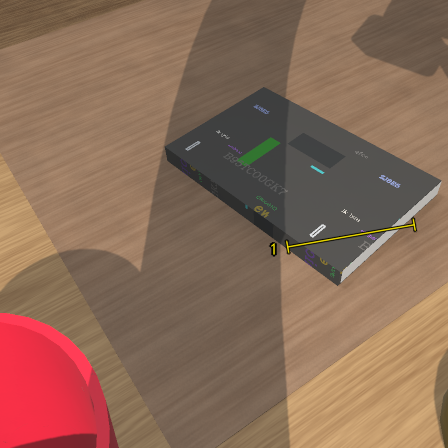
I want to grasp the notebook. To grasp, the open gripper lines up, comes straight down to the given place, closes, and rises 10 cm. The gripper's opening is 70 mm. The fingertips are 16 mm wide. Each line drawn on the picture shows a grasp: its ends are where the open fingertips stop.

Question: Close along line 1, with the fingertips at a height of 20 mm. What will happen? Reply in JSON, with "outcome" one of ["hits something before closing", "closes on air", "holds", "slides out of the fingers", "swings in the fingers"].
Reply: {"outcome": "closes on air"}
